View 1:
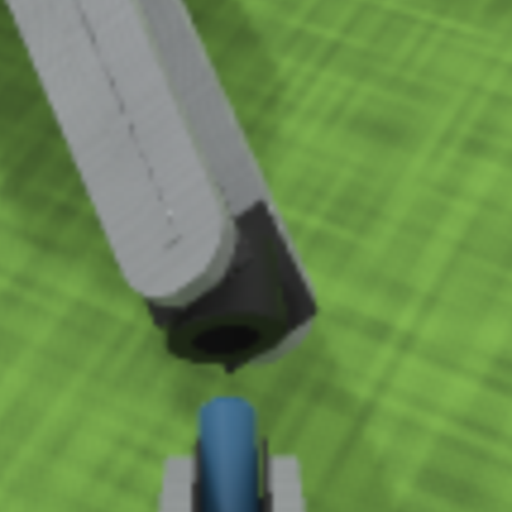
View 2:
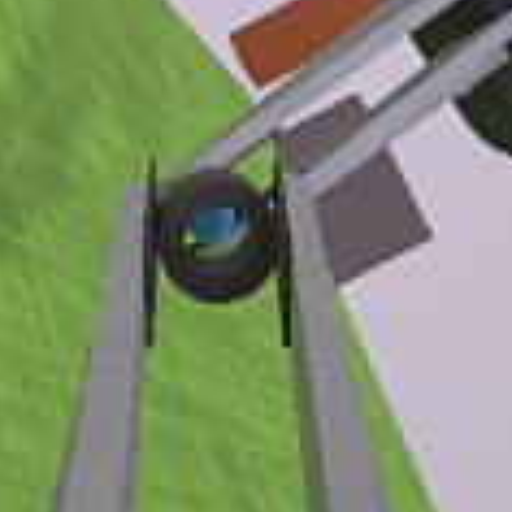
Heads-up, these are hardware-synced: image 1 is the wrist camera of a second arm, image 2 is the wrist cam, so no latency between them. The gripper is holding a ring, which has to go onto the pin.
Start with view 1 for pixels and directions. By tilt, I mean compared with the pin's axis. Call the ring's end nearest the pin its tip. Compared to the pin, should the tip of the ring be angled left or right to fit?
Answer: Left.
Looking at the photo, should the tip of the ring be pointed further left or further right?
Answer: It should be pointed further left.
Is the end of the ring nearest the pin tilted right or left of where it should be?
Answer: right
